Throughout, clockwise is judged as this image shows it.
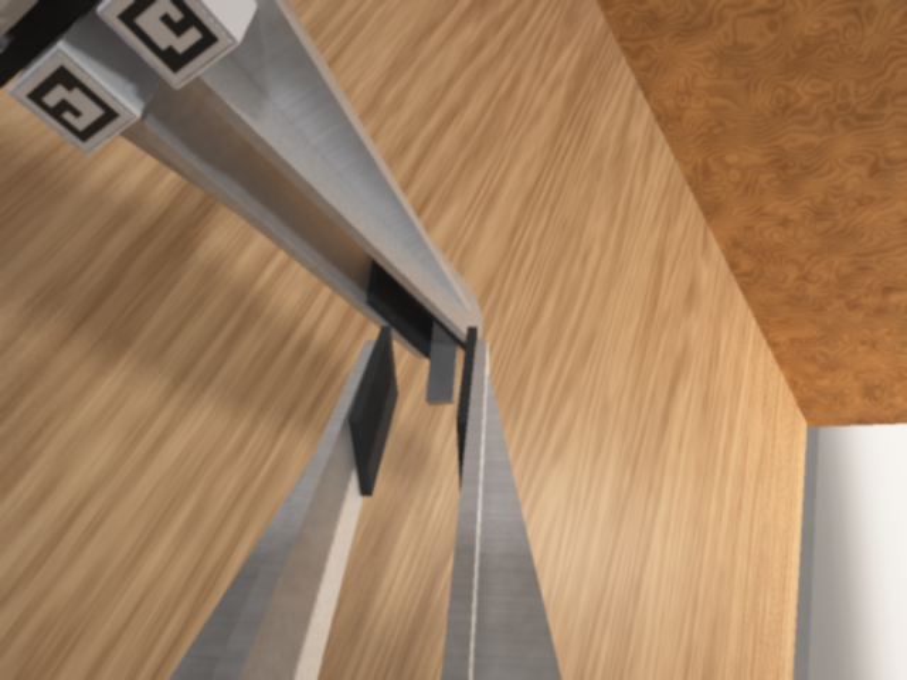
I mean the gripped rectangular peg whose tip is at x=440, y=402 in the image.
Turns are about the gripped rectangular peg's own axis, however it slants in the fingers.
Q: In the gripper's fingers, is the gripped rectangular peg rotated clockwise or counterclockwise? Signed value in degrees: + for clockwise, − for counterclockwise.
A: +18.1
